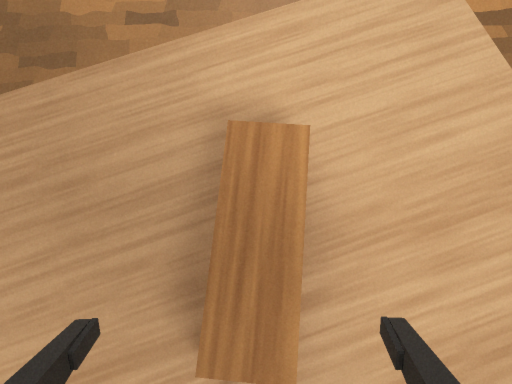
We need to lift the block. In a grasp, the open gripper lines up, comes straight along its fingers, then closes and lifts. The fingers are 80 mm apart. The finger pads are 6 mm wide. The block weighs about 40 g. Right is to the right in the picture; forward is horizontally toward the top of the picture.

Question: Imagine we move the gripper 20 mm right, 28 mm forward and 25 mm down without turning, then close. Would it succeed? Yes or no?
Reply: Yes
